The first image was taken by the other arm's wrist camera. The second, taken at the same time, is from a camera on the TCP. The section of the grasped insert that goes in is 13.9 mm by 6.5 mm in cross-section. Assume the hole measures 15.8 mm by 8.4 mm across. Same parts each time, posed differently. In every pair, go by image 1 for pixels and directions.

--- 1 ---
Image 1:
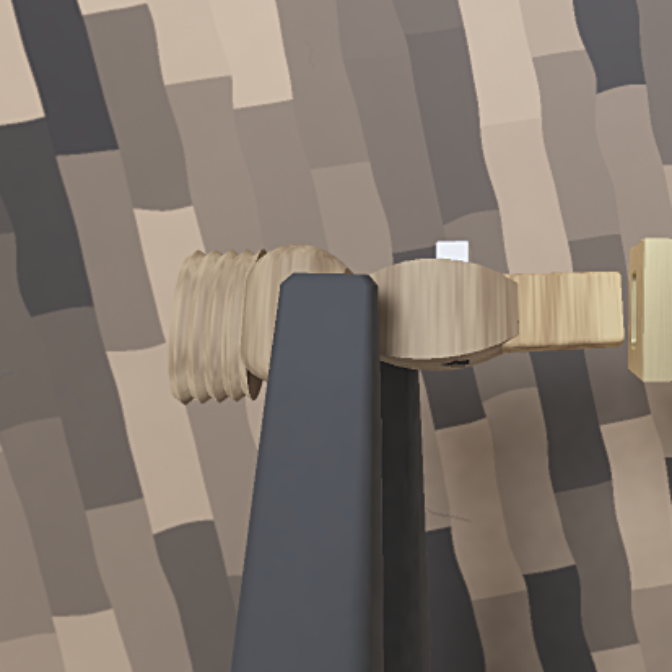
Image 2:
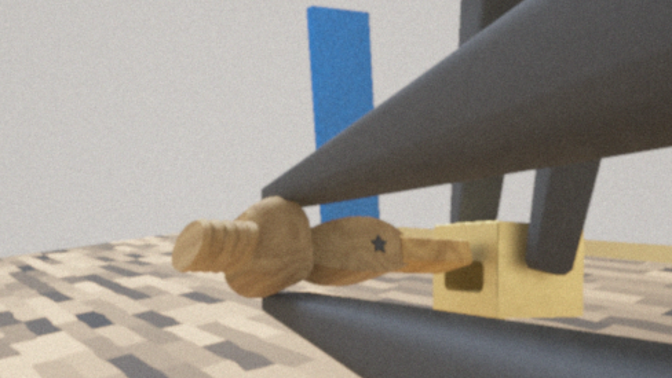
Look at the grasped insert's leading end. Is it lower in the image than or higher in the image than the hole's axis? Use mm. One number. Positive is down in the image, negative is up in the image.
-0.2

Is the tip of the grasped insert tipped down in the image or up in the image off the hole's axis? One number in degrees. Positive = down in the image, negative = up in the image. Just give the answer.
-3

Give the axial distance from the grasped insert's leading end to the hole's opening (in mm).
3.1

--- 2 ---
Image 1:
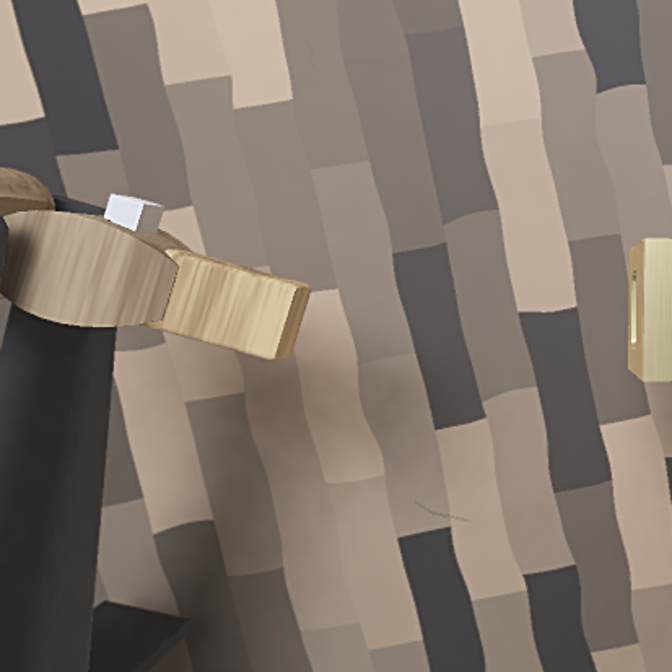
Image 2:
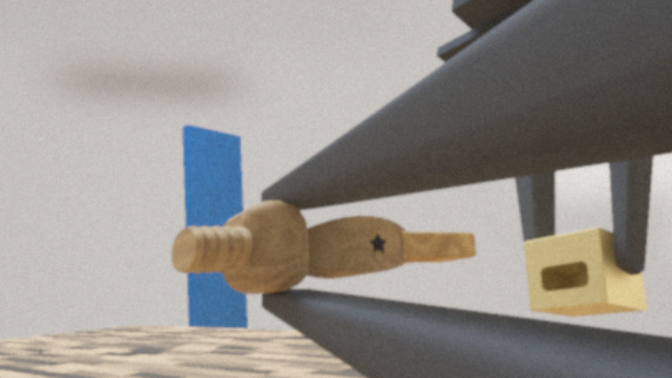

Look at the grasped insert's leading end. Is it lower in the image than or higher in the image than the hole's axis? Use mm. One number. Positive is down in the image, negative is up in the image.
2.7

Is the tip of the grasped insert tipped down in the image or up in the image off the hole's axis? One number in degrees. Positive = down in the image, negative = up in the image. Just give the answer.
16

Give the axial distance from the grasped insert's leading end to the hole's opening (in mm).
60.5

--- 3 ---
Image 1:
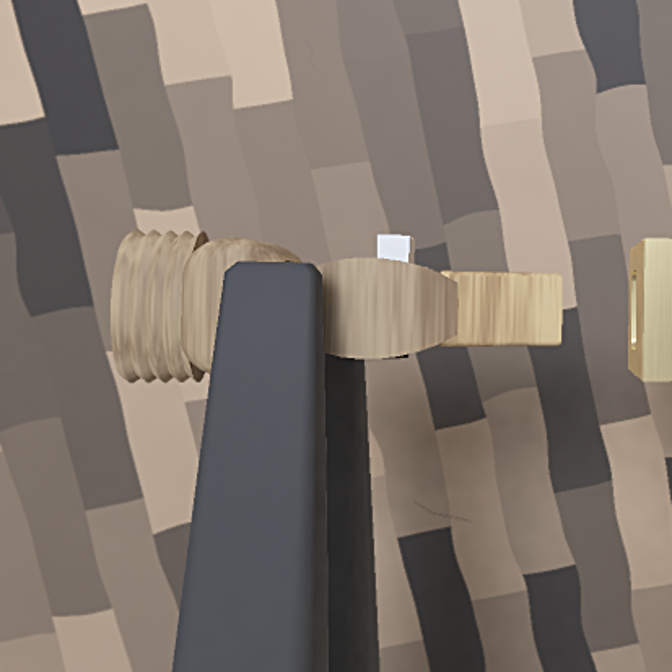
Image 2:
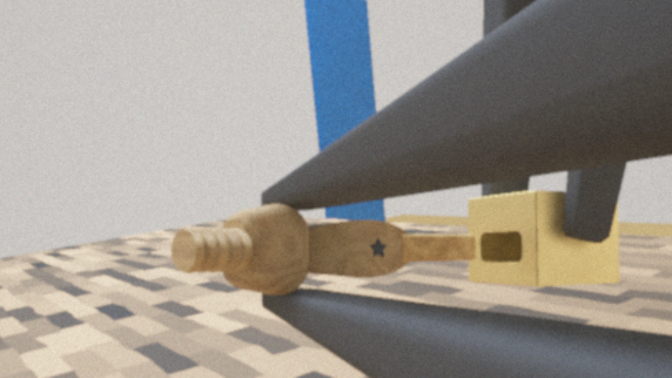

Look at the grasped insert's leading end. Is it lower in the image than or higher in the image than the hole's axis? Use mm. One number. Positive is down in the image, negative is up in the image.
0.0

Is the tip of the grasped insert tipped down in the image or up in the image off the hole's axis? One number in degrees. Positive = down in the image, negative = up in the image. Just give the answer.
0

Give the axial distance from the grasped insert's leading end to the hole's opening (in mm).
14.0

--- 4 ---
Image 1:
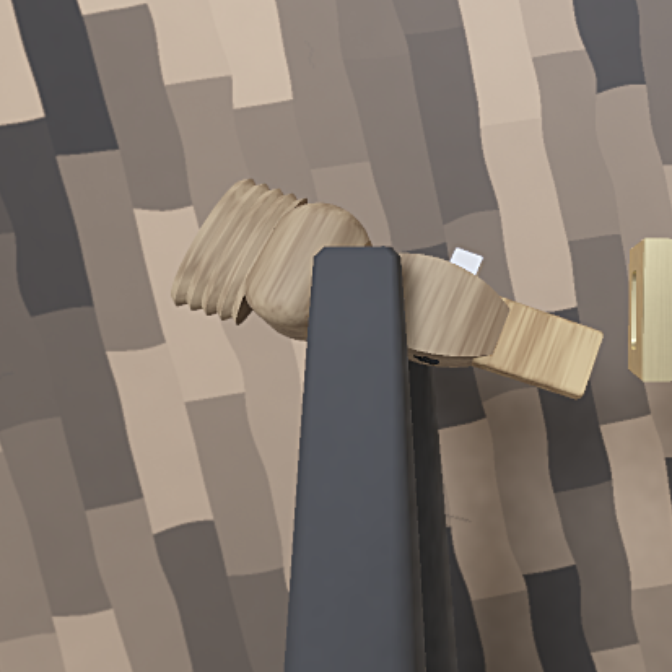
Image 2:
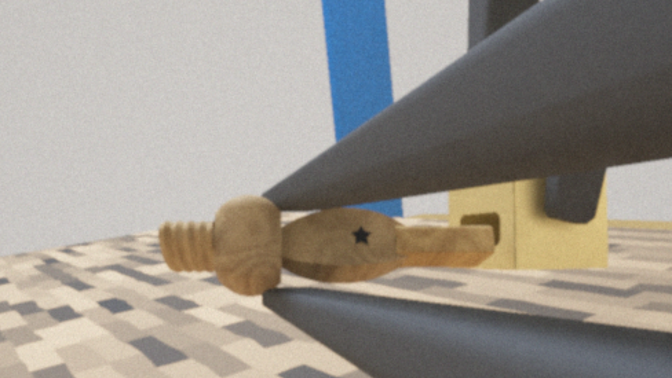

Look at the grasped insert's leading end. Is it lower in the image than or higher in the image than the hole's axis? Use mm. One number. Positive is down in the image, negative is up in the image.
11.3

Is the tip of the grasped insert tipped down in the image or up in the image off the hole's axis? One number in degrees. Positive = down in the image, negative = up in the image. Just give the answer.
19

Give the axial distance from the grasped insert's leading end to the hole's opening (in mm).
7.9
